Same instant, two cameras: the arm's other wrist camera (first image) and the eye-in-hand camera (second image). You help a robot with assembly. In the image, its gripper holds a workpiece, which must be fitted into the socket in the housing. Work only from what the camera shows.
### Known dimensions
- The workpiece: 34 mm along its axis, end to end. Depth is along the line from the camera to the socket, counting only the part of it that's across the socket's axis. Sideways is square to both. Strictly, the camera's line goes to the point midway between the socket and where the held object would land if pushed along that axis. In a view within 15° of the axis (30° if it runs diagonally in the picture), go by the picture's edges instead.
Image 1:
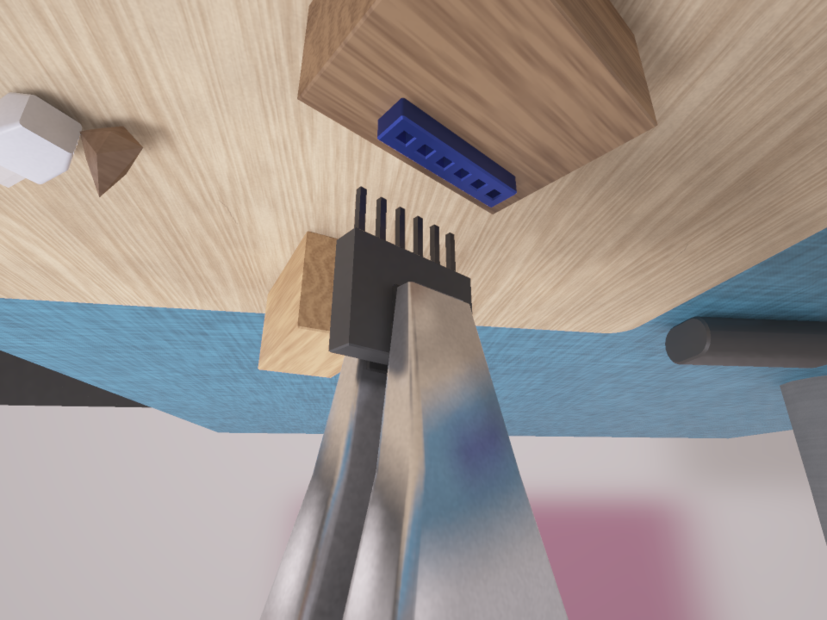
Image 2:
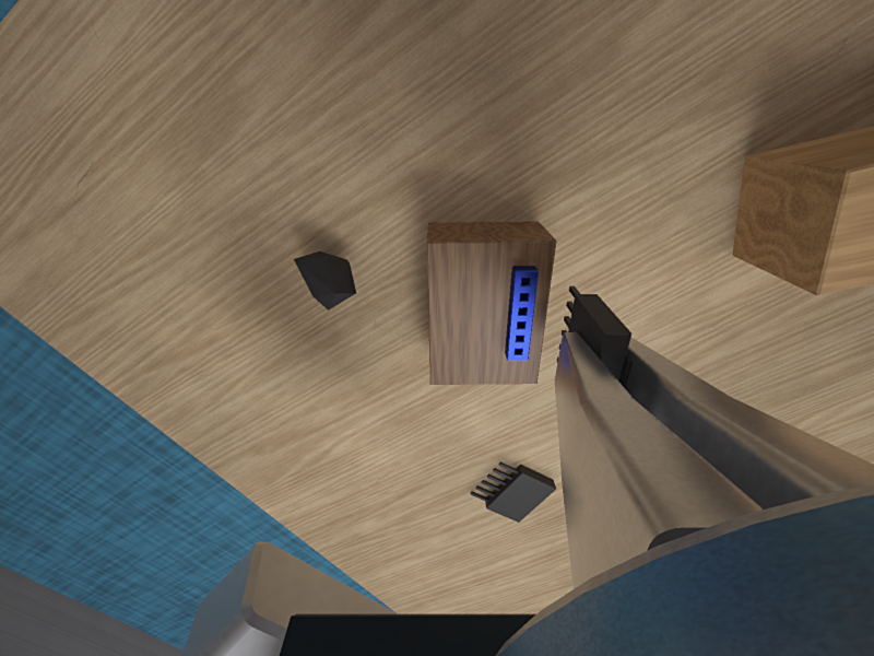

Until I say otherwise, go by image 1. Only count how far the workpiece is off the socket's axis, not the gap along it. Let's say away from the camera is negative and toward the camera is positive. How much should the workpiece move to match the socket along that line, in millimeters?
+9 mm
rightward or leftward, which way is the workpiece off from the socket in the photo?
leftward
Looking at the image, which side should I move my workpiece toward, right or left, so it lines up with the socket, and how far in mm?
Right, 9 mm
